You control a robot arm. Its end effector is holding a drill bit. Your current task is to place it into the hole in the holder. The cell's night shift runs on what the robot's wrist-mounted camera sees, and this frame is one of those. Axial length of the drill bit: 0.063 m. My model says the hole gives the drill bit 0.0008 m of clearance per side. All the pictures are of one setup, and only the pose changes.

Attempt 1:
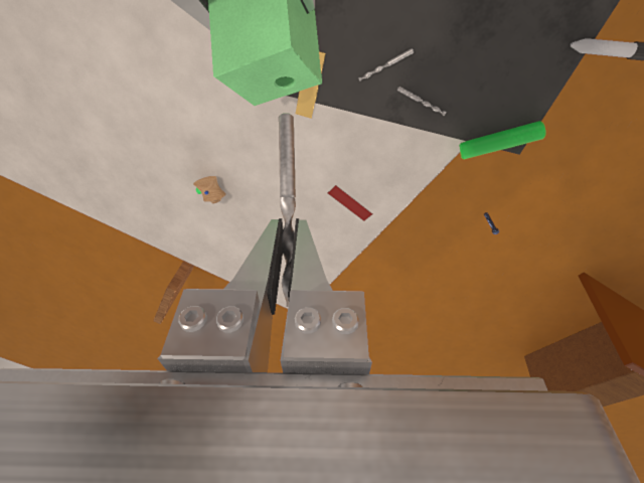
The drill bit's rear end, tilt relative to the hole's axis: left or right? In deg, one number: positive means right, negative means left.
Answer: -4
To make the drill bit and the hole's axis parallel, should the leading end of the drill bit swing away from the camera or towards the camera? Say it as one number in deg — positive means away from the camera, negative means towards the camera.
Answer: -1
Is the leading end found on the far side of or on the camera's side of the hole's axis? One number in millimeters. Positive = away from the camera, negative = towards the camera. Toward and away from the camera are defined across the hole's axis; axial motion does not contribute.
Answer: -7.2
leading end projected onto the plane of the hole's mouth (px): (282, 71)

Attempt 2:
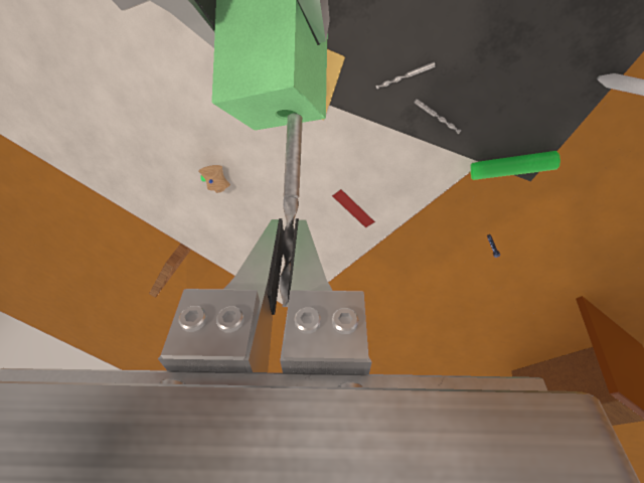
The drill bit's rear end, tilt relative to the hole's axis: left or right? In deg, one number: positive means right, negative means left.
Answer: -1
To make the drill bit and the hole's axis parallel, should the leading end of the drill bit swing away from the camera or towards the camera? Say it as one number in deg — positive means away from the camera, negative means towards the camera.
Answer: -3
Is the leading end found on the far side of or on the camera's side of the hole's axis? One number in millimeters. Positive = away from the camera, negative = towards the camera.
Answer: -3.3
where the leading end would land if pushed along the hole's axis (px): (295, 111)
